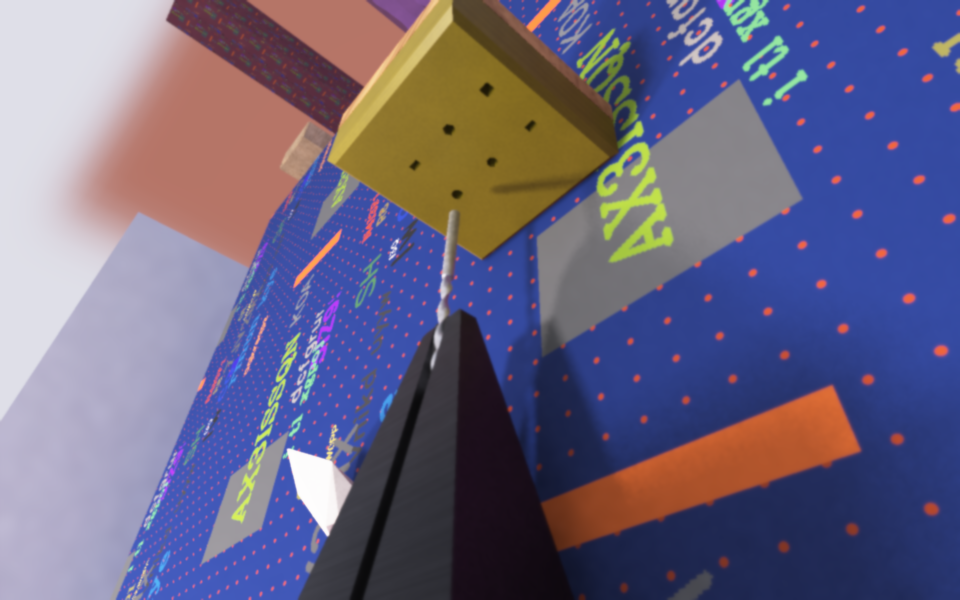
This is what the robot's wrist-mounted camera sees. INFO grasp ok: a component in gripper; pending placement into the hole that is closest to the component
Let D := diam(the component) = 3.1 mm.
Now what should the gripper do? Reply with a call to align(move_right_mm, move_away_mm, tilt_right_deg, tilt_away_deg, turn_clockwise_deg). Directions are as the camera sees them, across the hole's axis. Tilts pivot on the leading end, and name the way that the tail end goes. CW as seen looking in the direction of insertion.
align(0.1, 0.1, 0, 0, 0)
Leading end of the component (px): (455, 213)
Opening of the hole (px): (457, 194)
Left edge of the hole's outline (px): (451, 193)
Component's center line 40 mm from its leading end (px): (442, 321)
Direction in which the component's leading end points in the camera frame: [0.05, -0.75, 0.66]
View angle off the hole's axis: 39.0 deg
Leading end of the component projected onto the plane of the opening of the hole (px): (457, 194)
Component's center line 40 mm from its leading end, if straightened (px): (442, 321)
